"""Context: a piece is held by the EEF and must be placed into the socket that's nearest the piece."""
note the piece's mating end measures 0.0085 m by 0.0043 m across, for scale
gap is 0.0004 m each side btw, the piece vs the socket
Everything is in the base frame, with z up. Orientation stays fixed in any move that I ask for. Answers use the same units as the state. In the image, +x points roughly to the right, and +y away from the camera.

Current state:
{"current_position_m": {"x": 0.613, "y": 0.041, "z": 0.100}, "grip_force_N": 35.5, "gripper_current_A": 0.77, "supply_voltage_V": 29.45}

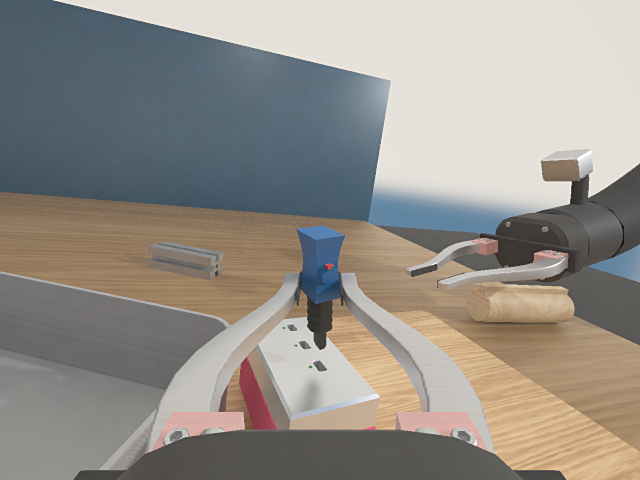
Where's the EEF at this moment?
{"x": 0.613, "y": 0.041, "z": 0.100}
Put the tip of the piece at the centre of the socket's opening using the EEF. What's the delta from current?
{"x": 0.001, "y": -0.001, "z": -0.011}
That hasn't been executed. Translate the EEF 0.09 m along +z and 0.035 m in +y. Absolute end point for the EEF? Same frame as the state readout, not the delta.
{"x": 0.613, "y": 0.076, "z": 0.190}
